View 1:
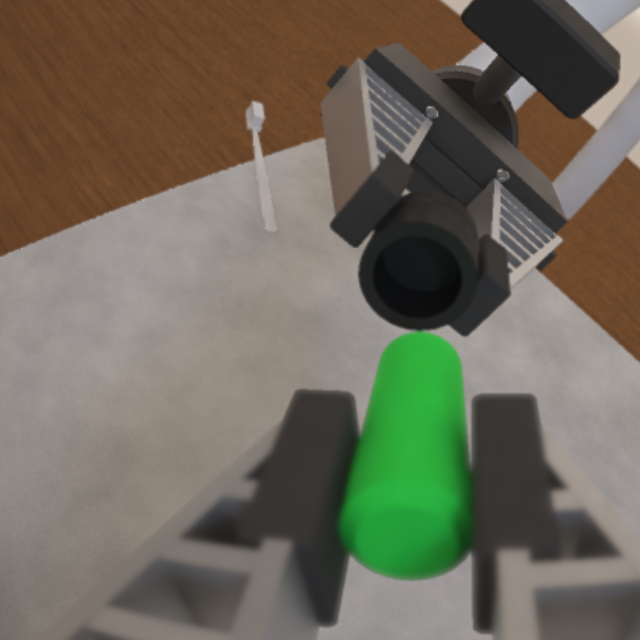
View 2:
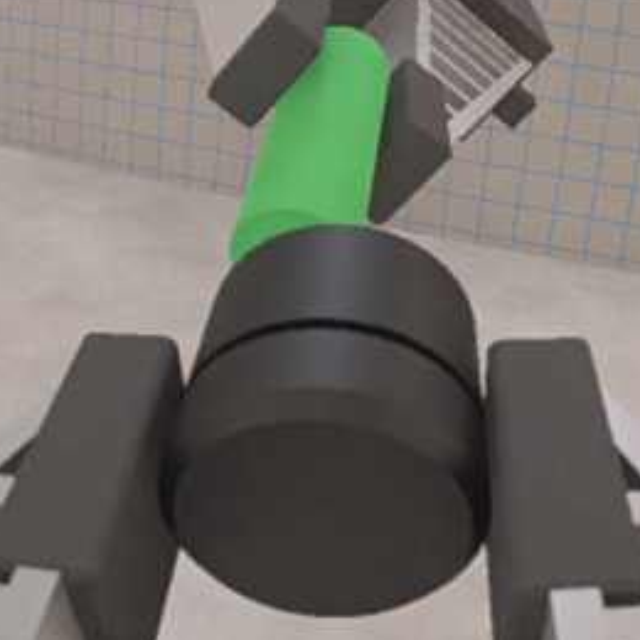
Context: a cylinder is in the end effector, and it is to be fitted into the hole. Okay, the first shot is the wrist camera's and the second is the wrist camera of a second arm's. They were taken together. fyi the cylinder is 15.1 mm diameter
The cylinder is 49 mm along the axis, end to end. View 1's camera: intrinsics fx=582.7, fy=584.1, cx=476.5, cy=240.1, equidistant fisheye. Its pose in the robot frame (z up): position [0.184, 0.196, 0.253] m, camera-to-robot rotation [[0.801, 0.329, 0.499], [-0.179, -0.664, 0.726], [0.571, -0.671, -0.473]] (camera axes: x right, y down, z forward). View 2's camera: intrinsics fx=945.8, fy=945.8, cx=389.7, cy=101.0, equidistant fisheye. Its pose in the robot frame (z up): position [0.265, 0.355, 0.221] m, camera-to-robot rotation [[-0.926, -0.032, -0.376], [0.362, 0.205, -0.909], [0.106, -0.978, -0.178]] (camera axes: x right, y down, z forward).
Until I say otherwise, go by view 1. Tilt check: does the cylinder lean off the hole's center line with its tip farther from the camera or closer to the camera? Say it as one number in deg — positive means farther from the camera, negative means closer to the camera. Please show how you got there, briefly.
Tip at [420, 366]
30 mm back along its center line: [413, 454]
If it were straight, that would be at [400, 481]
The difference has a component of 26.6 px closer to the camera
At about 5.13 px/mm, that's 26.6 / 5.13 = 5.2 mm
Its back end leans asin(5.2 / 30) = 10° that way, so its tip points farther from the camera
Answer: 10

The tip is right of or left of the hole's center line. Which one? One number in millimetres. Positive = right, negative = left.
4.2

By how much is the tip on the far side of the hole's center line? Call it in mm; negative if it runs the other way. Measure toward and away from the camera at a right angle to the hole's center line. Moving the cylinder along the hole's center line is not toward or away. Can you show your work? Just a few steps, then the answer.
View 1: tip at [420, 366], hole at [417, 278]
View 2: tip at [289, 271], hole at [342, 339]
Let g be the gap along the axis, d the offset away from view 1's camera, and s the offset to the right in view 1
s ≈ 4.2 mm
In view 1 it looks 15.4 mm out along the axis: 0.43 g + 0.9 d - 0.04 s = 15.4
In view 2 it looks 6.9 mm out along the axis: 0.59 g - 0.75 d + 0.3 s = 6.9
Solving: g = 19.6 mm, d = 7.9 mm
Answer: 7.9

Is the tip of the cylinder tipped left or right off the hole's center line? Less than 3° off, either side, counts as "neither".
neither

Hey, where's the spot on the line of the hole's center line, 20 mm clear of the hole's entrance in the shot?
[405, 326]

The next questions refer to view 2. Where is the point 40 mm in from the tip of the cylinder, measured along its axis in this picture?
[334, 92]

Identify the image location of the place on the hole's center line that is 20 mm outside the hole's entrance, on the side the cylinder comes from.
[354, 233]

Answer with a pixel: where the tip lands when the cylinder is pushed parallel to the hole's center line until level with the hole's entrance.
[266, 378]

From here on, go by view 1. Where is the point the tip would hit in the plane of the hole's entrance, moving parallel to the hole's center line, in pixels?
[429, 315]
